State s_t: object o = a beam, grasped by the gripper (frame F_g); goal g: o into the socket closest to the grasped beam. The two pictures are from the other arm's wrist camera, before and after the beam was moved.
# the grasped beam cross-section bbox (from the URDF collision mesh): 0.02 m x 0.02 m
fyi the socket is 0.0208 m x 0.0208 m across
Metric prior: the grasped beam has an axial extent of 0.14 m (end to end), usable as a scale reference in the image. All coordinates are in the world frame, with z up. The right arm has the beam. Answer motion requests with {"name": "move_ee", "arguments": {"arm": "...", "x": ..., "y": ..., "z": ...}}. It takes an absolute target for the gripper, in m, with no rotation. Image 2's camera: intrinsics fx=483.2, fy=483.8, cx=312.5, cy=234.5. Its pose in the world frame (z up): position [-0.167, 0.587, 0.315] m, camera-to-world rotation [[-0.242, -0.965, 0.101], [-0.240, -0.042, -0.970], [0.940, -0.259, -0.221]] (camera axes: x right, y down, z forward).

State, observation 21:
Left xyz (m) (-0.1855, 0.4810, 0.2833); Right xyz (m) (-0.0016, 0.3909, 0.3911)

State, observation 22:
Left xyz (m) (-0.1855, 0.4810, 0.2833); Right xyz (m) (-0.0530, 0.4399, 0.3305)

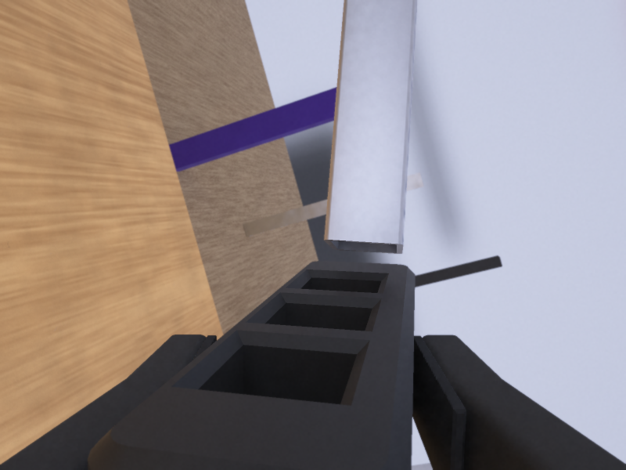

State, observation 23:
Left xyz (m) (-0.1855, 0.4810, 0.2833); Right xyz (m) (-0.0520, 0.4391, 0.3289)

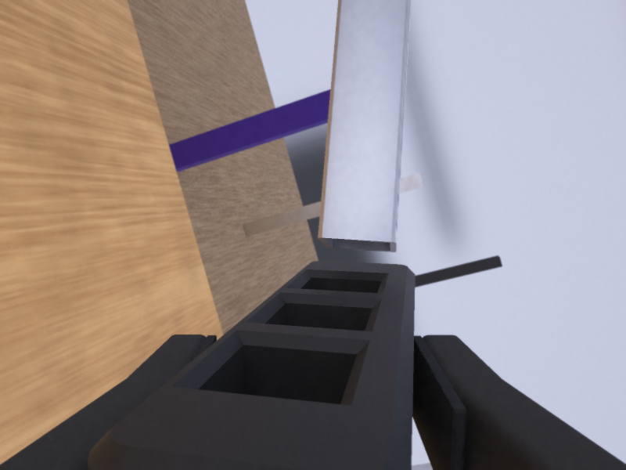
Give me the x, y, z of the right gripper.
(-0.0520, 0.4391, 0.3289)
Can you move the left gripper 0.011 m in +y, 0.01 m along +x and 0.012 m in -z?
{"name": "move_ee", "arguments": {"arm": "left", "x": -0.1755, "y": 0.4920, "z": 0.2713}}
